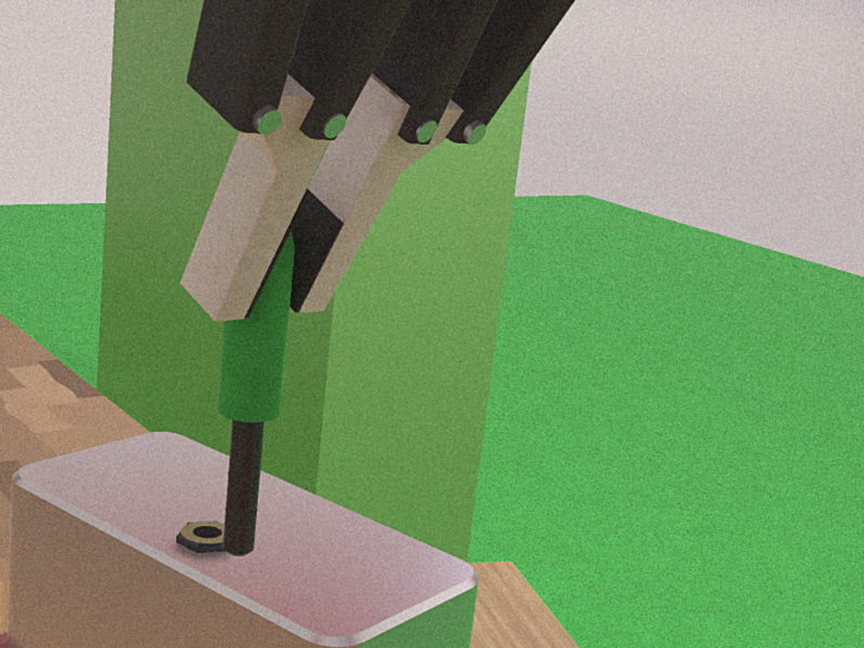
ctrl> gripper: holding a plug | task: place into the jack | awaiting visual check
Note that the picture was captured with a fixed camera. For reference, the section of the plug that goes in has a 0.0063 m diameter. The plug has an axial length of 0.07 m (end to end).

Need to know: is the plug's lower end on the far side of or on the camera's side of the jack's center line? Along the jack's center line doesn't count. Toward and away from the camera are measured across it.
Camera's side
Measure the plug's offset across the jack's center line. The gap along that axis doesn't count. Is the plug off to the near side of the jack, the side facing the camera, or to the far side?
near
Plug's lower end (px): (238, 551)
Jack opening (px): (207, 532)
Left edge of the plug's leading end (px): (227, 551)
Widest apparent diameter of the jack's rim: 30 px
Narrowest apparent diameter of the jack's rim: 13 px
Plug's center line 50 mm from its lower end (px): (256, 312)
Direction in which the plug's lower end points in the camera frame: [-0.11, 0.96, 0.26]
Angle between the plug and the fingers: 24°
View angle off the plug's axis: 64°
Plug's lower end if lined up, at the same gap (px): (210, 492)
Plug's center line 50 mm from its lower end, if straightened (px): (256, 312)
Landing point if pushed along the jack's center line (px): (234, 595)
